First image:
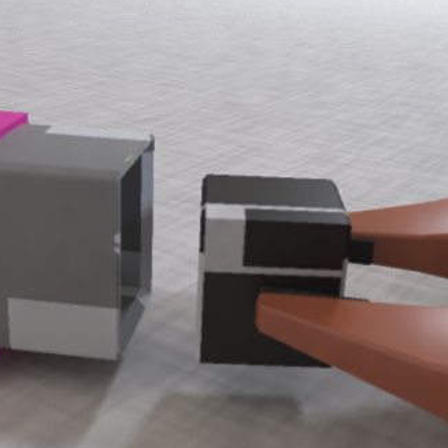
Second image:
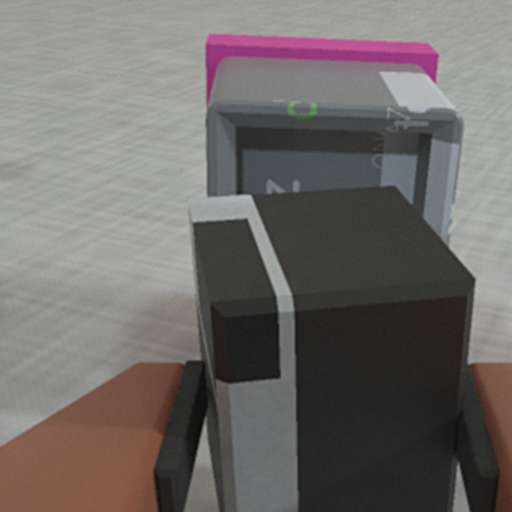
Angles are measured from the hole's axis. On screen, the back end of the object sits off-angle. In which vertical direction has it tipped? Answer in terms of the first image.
Up
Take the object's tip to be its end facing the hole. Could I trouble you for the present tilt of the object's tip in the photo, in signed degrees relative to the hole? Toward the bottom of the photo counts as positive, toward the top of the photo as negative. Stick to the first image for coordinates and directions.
+3°
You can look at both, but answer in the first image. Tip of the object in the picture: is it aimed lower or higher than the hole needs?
lower
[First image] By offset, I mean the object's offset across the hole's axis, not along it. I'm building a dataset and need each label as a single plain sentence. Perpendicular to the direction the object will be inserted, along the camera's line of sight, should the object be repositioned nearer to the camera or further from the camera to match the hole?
It should be repositioned further from the camera.
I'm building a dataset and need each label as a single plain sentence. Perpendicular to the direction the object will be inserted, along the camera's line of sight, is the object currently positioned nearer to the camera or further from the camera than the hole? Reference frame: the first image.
It is positioned nearer to the camera.
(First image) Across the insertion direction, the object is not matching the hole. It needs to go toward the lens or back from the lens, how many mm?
Back from the lens, 3.6 mm.
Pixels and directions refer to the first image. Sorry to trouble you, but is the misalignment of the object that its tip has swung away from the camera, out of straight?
No
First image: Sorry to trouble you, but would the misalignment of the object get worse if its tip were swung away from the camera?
No
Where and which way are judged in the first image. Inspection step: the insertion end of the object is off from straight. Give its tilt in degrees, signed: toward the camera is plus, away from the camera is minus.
8°
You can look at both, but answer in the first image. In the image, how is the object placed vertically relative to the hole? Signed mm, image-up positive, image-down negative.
-3.3 mm
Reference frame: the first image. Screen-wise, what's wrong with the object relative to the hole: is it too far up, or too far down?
It's too far down on the screen.
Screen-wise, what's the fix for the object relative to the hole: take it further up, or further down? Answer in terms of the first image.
Take it further up on the screen.
